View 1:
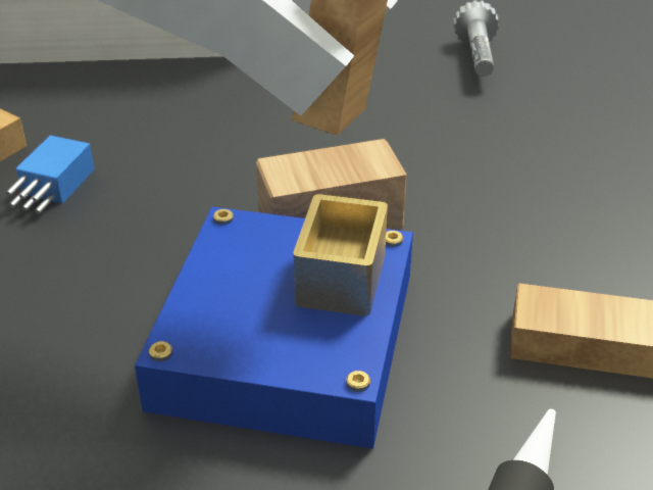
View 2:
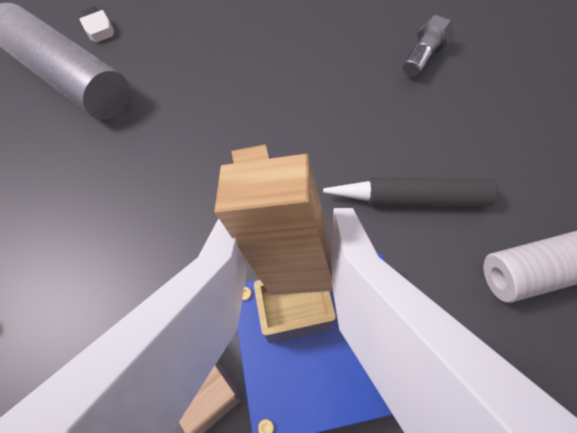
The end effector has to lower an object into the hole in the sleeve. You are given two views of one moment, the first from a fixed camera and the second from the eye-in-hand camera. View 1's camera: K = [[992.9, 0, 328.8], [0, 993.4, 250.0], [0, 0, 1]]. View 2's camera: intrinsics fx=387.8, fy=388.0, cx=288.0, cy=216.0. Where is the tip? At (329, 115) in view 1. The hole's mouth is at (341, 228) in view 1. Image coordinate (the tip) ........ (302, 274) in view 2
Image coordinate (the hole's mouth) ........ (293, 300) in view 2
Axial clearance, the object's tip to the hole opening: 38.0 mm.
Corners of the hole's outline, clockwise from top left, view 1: (320, 199), (378, 206), (364, 259), (302, 251)
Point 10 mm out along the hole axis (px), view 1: (342, 199)
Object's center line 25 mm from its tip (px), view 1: (346, 21)
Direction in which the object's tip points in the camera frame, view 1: [-0.17, 0.83, 0.53]
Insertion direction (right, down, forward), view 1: [0.00, 0.77, 0.64]
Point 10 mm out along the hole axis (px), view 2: (293, 292)
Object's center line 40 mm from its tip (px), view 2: (268, 198)
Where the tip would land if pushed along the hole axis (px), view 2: (303, 306)
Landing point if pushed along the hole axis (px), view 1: (328, 233)
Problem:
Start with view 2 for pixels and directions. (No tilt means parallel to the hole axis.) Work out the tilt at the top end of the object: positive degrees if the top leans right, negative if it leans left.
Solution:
-10°
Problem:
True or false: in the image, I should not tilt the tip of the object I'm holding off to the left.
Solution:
False
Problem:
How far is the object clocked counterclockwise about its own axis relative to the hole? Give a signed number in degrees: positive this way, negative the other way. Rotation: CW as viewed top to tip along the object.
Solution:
-12
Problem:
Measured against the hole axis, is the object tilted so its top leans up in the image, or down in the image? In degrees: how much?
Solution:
Up, 6°
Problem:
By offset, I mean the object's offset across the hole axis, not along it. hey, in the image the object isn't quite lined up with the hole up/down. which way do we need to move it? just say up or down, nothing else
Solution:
up
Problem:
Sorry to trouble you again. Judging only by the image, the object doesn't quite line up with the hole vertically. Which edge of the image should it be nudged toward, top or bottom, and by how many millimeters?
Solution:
Top, 2 mm
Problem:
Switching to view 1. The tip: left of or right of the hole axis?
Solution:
Left
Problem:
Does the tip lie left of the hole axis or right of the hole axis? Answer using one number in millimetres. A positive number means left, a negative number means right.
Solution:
4
